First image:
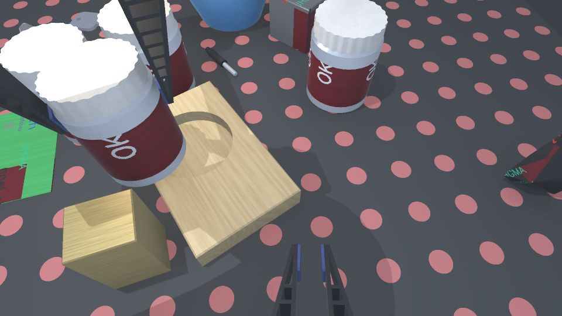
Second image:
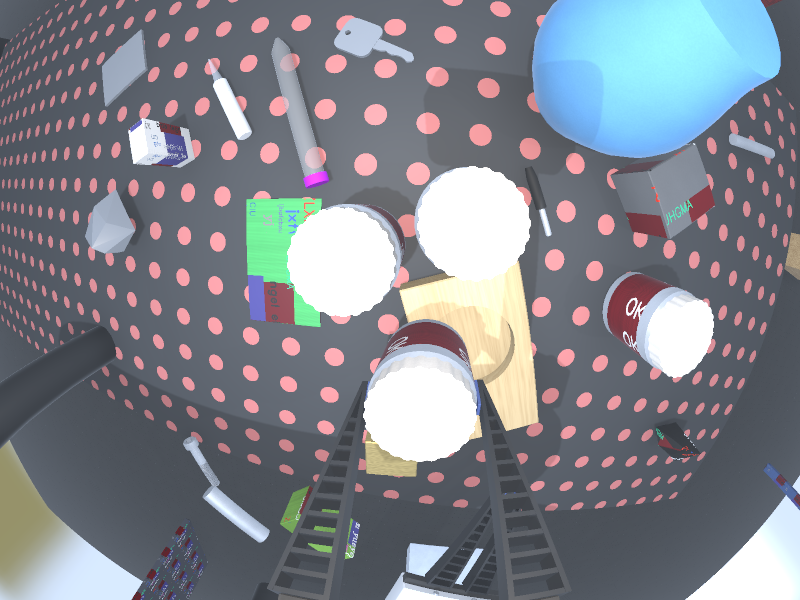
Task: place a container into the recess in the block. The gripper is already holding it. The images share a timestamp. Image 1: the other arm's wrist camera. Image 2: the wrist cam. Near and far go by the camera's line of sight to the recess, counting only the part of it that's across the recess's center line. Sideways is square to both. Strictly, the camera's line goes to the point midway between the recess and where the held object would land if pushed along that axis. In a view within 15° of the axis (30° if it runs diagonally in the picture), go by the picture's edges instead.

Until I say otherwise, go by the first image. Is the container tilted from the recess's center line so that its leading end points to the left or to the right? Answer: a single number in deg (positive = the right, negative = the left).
2
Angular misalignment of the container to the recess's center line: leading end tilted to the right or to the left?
right
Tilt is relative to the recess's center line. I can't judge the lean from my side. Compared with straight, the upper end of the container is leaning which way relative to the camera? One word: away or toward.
away
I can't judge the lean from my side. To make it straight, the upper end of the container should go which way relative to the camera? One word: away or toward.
toward
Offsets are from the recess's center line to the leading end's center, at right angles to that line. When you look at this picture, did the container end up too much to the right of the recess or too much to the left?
left
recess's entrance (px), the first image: (191, 142)
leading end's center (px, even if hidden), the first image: (149, 155)
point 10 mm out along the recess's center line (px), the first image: (187, 133)
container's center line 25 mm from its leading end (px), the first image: (131, 129)
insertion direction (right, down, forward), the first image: [0.00, 0.55, 0.84]
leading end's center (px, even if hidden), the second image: (426, 358)
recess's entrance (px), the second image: (471, 349)
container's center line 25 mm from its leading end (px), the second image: (424, 374)
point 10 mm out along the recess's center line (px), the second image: (473, 356)
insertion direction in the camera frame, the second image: [0.08, -0.26, 0.96]
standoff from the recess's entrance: 4.1 mm
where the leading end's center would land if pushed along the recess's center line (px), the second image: (426, 355)
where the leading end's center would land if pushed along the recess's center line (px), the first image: (151, 158)
